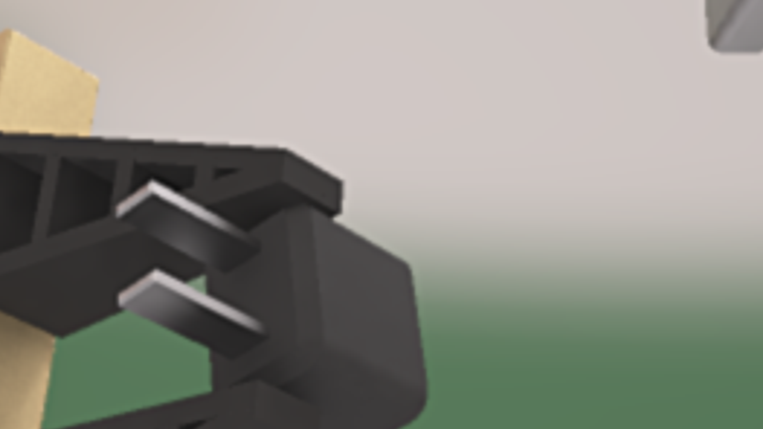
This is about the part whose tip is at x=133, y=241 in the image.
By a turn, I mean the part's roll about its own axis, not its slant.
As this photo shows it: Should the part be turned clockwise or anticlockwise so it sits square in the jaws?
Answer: clockwise
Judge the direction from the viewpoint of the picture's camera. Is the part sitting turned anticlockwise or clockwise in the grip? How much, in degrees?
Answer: anticlockwise, 14°
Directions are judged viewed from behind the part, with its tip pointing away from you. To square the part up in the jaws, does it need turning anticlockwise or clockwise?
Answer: anticlockwise
